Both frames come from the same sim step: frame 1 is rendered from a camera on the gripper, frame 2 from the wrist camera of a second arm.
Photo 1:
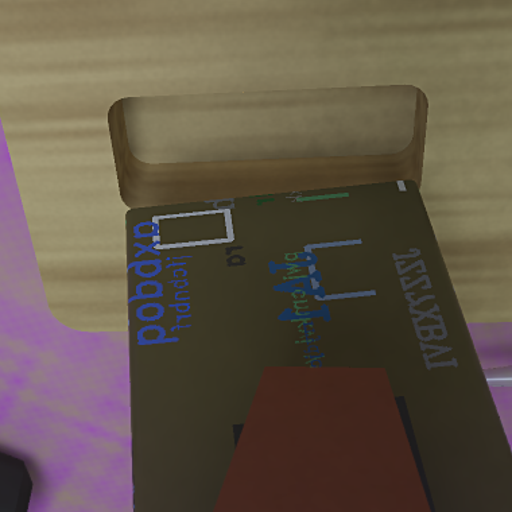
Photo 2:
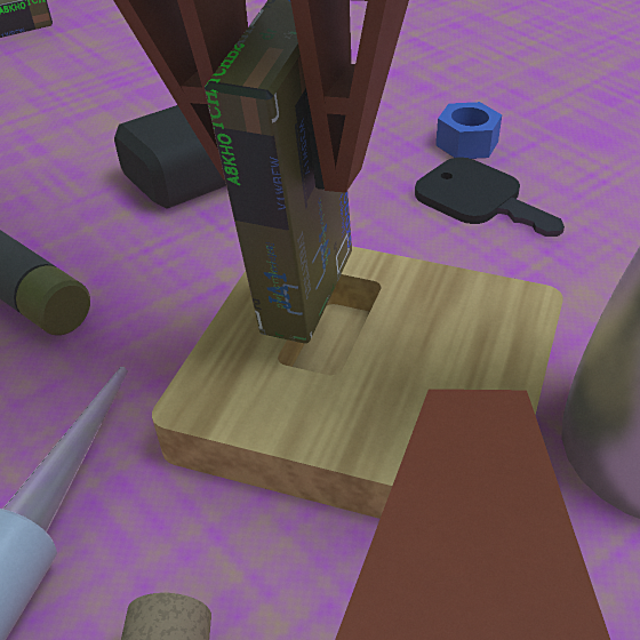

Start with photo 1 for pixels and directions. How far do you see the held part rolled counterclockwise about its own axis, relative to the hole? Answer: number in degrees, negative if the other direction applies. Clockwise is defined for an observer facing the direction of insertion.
0
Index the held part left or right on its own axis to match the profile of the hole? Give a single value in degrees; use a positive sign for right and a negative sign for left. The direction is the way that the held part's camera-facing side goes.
0
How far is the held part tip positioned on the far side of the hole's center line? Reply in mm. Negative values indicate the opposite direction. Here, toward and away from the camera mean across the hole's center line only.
+6
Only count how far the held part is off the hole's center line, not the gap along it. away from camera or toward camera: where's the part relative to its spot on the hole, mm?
away from camera, 6 mm
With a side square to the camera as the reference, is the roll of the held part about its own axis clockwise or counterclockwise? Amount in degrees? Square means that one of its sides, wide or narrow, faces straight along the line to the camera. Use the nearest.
clockwise, 7°
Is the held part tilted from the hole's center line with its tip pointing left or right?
left
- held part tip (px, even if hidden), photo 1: (271, 233)
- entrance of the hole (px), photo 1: (267, 152)
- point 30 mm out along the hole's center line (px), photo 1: (264, 326)
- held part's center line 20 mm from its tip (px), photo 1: (293, 354)
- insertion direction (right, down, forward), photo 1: [0.05, -0.73, 0.68]
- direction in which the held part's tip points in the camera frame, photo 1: [-0.07, -0.74, 0.67]
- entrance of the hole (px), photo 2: (331, 320)
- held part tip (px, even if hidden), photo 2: (307, 291)
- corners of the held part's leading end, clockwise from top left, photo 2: (309, 245), (348, 252), (306, 343), (263, 334)
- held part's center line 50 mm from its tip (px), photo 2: (280, 103)
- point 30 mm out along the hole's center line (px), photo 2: (328, 216)
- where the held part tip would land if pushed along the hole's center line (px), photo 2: (309, 317)
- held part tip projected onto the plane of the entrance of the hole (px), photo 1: (271, 192)
